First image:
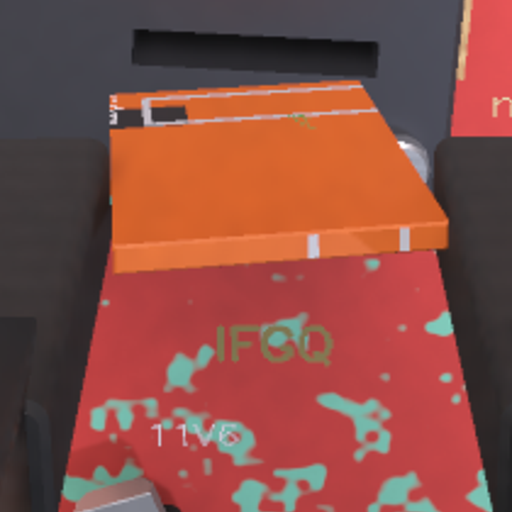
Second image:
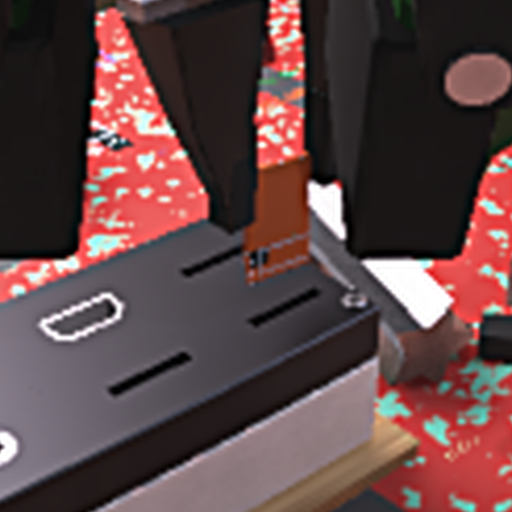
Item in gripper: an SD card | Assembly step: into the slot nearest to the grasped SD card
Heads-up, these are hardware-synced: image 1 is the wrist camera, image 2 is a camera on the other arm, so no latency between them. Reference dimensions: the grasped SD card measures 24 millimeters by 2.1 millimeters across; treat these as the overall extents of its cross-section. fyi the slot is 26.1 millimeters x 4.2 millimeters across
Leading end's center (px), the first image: (235, 97)
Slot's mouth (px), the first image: (255, 53)
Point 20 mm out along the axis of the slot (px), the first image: (253, 155)
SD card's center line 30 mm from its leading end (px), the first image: (280, 235)
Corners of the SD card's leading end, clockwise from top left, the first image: (109, 94), (357, 79), (358, 100), (110, 115)
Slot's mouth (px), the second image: (285, 307)
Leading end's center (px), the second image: (278, 271)
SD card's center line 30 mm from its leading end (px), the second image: (277, 169)
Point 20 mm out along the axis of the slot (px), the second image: (287, 248)
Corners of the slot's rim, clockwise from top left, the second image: (246, 320), (314, 287), (323, 293), (255, 327)
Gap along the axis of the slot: 12.2 mm
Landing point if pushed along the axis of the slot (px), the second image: (277, 307)
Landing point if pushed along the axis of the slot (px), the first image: (237, 40)
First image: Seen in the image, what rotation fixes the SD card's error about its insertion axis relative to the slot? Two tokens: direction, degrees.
clockwise 4
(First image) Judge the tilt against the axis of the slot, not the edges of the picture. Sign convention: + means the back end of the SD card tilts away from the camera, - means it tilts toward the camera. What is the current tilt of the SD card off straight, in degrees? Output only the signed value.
-10
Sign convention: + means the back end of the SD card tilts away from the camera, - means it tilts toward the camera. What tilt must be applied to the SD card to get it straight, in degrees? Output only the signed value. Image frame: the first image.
+10
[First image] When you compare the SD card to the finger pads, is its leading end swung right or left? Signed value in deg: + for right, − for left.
-8
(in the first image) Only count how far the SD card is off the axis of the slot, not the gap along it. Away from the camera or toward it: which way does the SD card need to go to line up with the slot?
away
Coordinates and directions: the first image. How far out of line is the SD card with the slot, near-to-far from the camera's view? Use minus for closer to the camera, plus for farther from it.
-1.5 mm
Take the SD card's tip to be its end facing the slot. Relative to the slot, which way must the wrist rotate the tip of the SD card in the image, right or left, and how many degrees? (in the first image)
Right, 7 degrees
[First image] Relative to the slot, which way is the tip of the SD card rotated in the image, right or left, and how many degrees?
Left, 7 degrees
